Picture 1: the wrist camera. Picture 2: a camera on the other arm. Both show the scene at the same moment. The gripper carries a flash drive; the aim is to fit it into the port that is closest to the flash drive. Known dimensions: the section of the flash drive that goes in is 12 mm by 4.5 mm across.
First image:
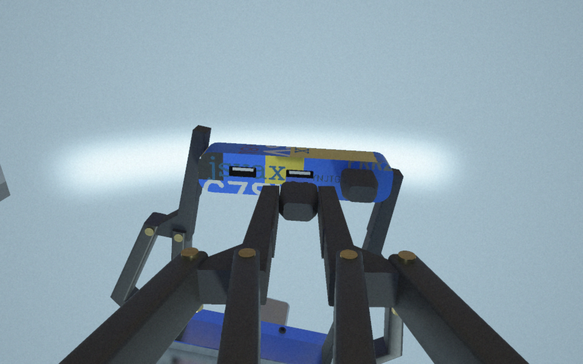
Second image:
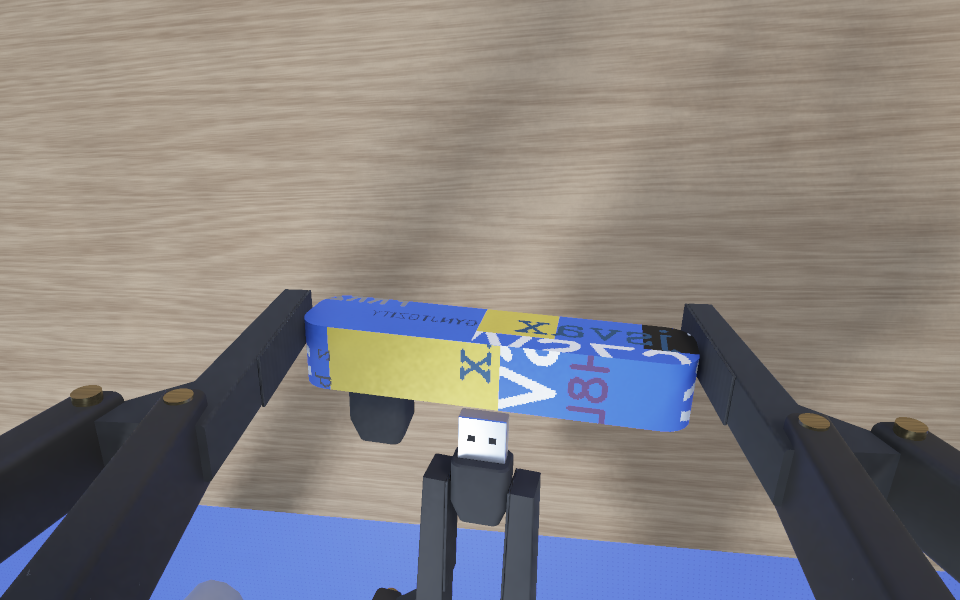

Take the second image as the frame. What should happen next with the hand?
It's lined up and straight, so slide it straight in.
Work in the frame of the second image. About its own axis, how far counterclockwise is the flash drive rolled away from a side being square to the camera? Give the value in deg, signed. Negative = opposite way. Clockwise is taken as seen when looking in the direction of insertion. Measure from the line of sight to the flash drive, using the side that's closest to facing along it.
10
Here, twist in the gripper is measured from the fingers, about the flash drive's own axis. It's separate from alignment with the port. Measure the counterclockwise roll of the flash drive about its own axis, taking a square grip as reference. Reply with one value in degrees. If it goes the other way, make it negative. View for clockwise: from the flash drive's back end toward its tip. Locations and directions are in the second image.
-3
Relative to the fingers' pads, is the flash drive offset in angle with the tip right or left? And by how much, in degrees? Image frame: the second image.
Left, 1 degree
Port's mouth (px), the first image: (299,175)
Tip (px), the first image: (299,182)
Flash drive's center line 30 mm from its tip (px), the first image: (297,212)
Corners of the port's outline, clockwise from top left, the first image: (286,169), (313,171), (312,181), (285,179)
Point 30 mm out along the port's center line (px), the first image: (298,202)
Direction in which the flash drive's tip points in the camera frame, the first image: [0.04, -0.37, 0.93]
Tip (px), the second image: (484,414)
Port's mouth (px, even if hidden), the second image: (485,384)
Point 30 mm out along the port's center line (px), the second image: (482,488)
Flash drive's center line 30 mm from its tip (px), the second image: (480,514)
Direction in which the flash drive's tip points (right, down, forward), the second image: [0.03, -0.93, -0.36]
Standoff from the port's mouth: 8 mm
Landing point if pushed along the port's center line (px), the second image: (485,384)
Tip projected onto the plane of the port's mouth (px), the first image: (299,175)
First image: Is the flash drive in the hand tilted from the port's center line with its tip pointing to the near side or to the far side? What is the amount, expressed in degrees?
0 degrees
